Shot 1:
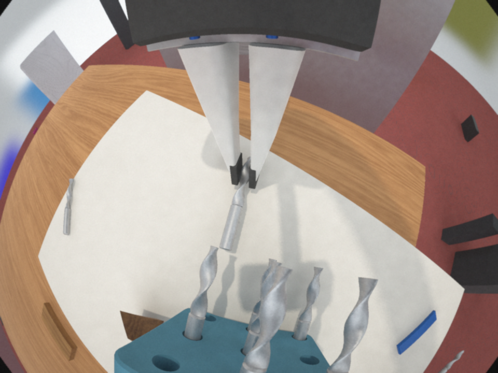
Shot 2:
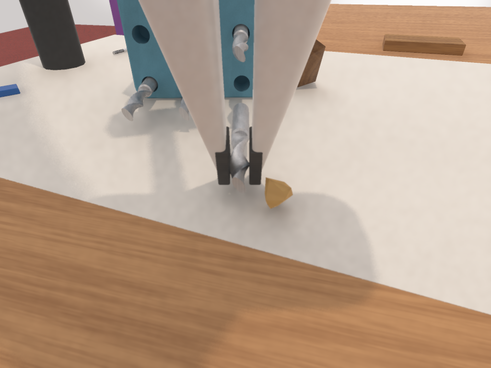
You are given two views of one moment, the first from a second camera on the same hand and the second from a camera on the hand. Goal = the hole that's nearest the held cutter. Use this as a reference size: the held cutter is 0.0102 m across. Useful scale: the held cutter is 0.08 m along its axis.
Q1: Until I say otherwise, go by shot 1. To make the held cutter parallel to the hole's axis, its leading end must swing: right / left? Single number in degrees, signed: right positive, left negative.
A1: 0
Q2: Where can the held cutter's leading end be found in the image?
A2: [225, 249]
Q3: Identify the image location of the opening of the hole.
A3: [208, 317]
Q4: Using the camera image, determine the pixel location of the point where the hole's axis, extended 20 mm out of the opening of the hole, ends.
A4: [213, 296]
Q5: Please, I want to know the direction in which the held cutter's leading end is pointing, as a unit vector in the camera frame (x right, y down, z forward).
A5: [-0.24, 0.91, -0.35]
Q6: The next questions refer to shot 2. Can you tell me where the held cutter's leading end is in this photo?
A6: [241, 109]
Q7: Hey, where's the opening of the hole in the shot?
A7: [241, 83]
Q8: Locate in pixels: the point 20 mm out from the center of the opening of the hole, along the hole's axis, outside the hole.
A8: [241, 92]
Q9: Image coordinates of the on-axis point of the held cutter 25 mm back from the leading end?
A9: [240, 127]
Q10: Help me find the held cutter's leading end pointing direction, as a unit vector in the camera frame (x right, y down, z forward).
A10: [0.00, -0.60, 0.80]
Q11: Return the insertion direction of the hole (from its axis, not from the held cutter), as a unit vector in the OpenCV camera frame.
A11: [0.00, -0.58, 0.82]
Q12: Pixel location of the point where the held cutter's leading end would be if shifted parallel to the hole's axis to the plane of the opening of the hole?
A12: [241, 80]
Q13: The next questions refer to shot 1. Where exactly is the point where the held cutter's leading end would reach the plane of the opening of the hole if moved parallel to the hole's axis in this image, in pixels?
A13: [207, 318]
